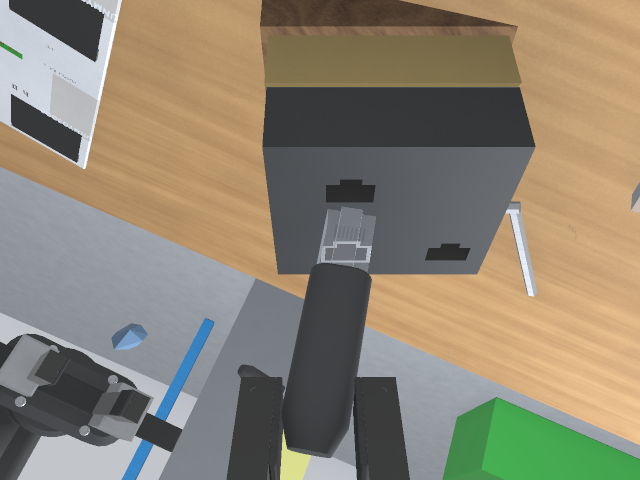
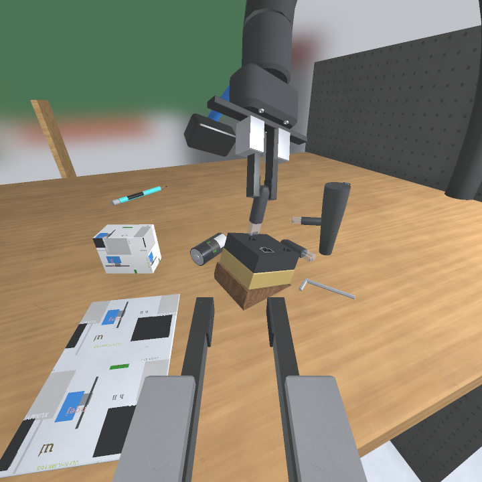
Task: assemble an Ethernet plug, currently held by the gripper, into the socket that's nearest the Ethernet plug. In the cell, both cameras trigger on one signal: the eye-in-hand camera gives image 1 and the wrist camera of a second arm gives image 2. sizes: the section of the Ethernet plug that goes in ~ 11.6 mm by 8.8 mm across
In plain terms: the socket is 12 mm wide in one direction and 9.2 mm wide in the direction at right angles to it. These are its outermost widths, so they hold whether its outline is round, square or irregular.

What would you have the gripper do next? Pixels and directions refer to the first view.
Tilt the Ethernet plug's back end 11 deg right and 5 deg closer to the camera, pivoting on its leading end. Shift the Ethernet plug 0.8 mm closer to the camera. Then push it straight in.
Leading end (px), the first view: [351, 218]
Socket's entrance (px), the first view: [350, 193]
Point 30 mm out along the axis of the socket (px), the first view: [354, 303]
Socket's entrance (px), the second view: [250, 238]
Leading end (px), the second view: [252, 233]
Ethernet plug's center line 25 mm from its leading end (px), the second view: [257, 213]
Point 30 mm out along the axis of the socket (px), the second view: [258, 213]
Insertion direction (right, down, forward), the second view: [-0.26, 0.91, 0.32]
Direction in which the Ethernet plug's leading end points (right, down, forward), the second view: [-0.17, 0.85, 0.50]
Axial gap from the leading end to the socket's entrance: 6.9 mm
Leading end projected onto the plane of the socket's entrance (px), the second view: [251, 239]
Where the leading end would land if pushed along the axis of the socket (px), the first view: [350, 195]

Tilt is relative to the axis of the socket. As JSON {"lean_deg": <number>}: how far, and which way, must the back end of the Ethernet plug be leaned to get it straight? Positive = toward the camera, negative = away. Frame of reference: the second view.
{"lean_deg": -11}

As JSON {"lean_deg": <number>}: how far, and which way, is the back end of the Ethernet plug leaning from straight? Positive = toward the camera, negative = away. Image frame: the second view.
{"lean_deg": 11}
